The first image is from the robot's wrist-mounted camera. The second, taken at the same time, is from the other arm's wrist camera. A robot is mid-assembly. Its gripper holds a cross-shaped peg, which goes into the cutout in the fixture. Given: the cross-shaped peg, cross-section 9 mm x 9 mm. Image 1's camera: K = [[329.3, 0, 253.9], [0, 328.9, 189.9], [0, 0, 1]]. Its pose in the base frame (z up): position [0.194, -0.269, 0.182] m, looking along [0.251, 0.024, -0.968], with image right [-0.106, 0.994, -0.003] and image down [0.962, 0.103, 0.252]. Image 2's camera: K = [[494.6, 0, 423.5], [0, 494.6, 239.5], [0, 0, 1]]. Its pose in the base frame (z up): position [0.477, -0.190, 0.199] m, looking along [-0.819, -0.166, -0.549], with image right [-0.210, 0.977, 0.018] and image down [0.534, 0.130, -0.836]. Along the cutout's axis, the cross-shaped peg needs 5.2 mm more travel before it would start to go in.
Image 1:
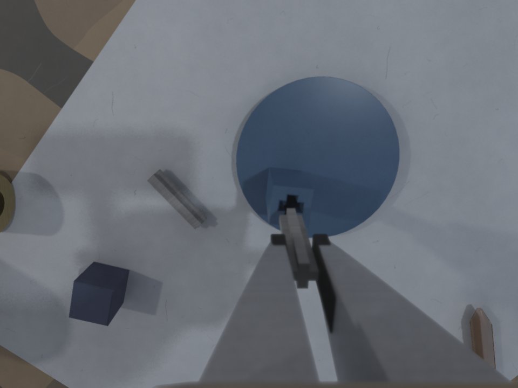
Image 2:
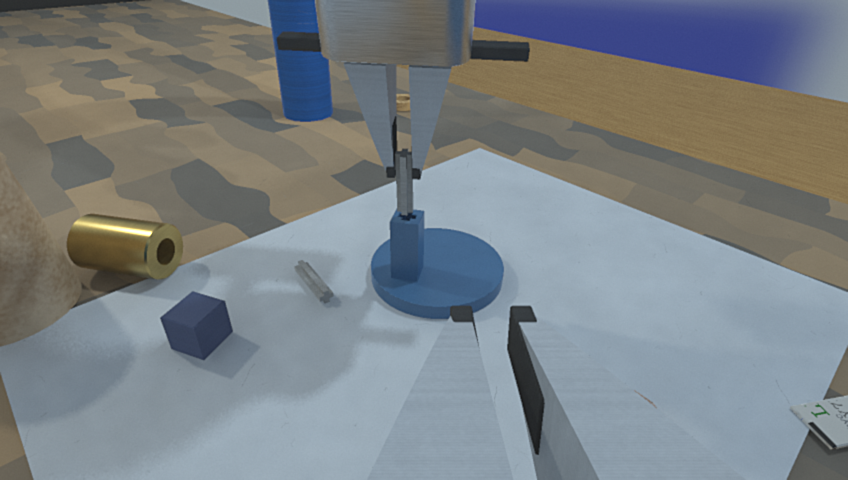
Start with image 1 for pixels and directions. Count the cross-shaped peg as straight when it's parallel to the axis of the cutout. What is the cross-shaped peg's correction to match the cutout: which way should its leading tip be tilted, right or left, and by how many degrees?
Left, 2 degrees
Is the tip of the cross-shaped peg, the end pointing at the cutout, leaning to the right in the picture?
Yes
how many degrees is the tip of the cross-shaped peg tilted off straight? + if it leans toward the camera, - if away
+7°
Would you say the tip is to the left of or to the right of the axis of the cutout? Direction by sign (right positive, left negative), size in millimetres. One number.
-2
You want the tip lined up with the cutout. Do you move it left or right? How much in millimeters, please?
2 mm right
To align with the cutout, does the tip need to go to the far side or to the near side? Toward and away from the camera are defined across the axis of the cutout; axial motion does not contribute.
Near side
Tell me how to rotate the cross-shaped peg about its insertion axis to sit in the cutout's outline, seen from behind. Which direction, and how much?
Clockwise, 6 degrees
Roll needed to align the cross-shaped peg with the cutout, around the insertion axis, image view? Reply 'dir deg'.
cw 6
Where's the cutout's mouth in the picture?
[291, 207]
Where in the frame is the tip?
[290, 218]
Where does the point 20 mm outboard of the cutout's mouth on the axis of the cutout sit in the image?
[297, 224]
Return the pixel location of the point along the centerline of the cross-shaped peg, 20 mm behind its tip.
[296, 244]
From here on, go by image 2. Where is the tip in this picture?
[405, 210]
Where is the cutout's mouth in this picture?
[407, 215]
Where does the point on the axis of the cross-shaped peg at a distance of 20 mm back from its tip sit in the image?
[404, 181]
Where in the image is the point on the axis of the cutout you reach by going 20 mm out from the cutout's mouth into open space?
[407, 185]
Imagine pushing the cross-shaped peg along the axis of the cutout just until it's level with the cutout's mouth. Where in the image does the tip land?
[405, 218]
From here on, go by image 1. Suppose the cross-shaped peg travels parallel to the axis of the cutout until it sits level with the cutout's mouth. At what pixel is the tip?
[289, 214]
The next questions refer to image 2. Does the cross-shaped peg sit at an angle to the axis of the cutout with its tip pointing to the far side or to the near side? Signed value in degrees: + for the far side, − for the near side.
7
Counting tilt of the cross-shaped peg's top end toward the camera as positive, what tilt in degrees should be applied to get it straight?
-7°
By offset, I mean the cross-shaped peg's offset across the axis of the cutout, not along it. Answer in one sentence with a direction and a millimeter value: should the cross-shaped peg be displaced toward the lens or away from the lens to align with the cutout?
It should be displaced 3 mm away from the lens.
